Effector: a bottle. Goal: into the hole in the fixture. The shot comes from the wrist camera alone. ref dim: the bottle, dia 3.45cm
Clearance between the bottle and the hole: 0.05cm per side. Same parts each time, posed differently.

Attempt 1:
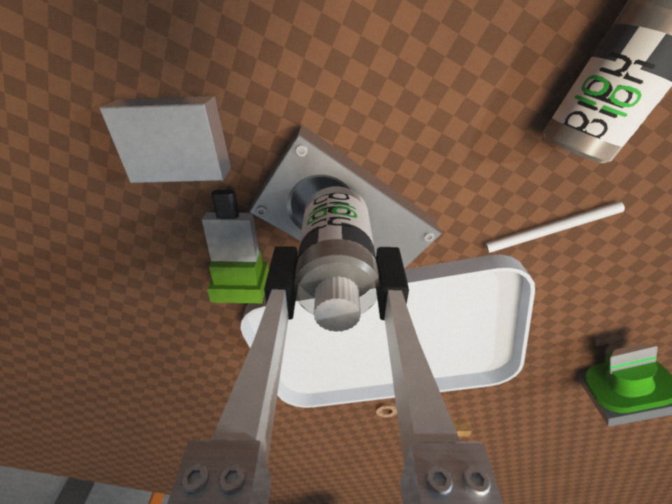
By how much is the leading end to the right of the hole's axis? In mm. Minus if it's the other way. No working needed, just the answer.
8

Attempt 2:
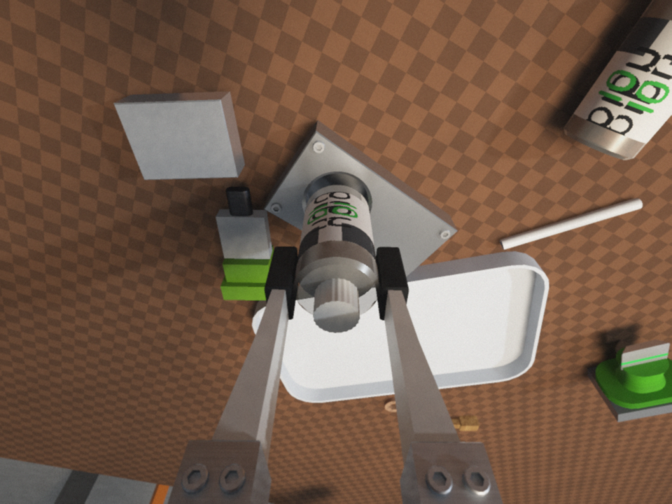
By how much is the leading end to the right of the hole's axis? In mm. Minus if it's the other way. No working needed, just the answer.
0

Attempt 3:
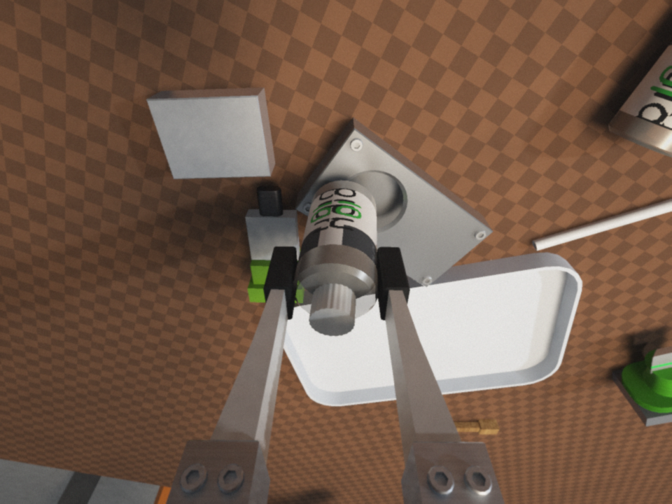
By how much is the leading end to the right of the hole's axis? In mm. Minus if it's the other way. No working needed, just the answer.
-15

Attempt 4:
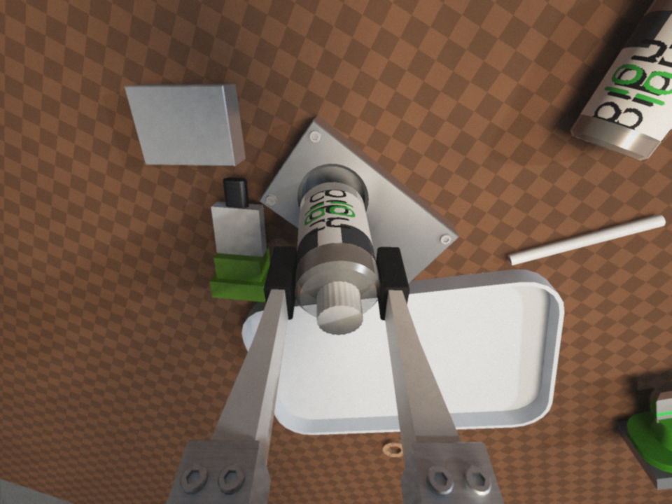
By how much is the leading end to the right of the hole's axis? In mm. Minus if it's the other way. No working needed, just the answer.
1

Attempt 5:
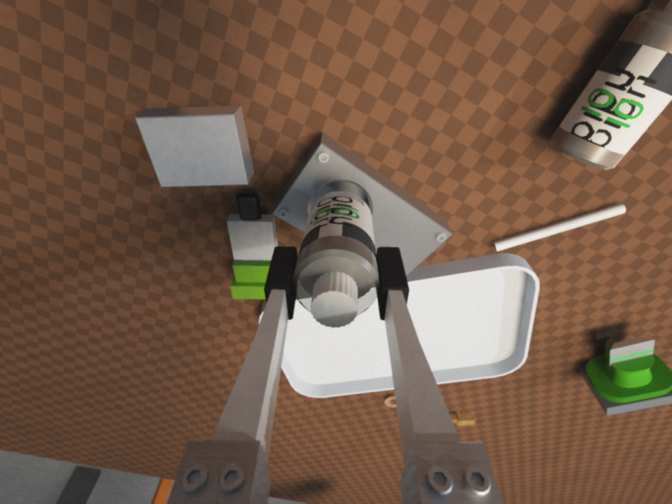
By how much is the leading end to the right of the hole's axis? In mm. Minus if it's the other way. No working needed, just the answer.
0

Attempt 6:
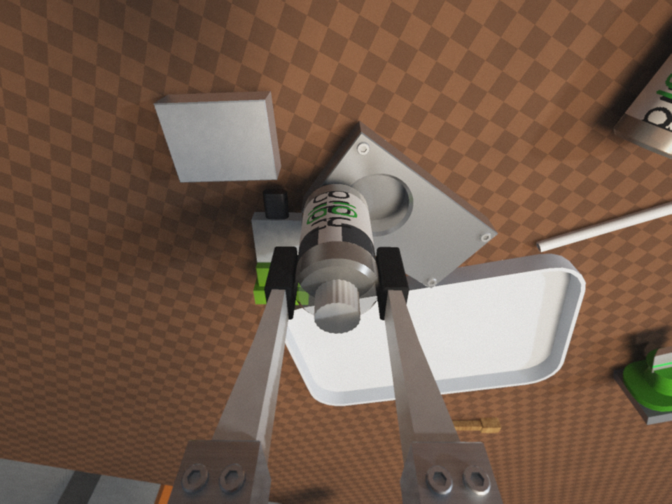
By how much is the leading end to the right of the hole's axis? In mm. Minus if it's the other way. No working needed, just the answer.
-22

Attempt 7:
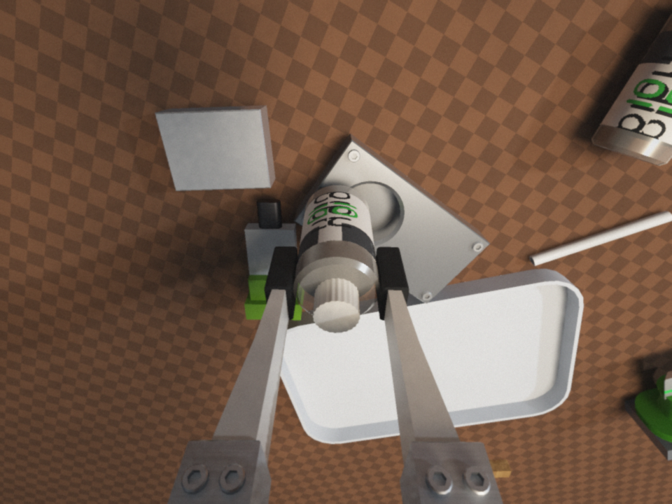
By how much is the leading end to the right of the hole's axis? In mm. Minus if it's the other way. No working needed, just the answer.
-17

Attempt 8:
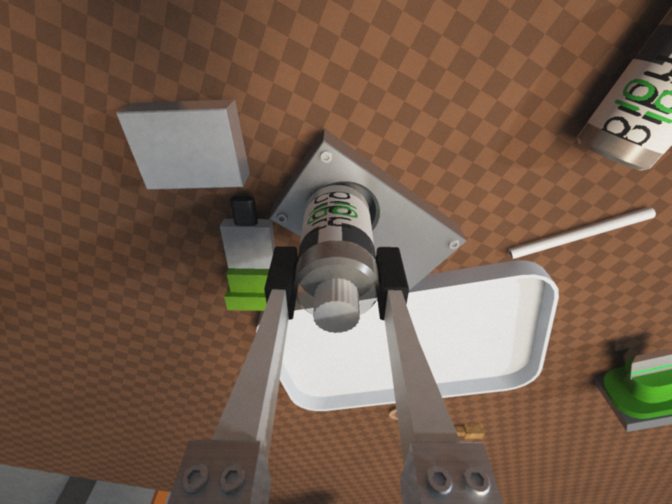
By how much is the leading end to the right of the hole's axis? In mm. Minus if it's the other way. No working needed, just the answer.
-4
